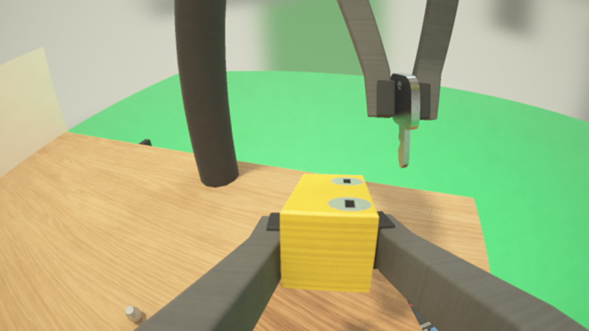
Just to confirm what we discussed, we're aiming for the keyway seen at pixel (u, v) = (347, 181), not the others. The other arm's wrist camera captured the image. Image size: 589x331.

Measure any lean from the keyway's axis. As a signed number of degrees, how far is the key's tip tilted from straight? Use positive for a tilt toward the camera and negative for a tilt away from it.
-14.8°
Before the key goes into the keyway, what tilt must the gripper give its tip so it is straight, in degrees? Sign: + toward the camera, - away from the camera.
+14.8°
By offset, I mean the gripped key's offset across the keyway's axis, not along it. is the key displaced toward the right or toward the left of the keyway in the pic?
toward the right
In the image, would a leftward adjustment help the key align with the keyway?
Yes
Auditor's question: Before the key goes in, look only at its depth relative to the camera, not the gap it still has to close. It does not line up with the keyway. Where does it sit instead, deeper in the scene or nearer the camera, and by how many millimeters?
Deeper in the scene, 19.1 mm
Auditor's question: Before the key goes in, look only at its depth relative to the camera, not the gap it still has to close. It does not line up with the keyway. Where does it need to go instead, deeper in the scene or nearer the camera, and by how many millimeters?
Nearer the camera, 19.1 mm
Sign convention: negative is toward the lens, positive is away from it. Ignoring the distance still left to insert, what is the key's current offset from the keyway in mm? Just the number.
19.1
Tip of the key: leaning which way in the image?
Right
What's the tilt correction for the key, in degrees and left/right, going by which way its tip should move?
2.6° left
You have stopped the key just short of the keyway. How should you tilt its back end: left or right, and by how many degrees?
Right, 2.6°
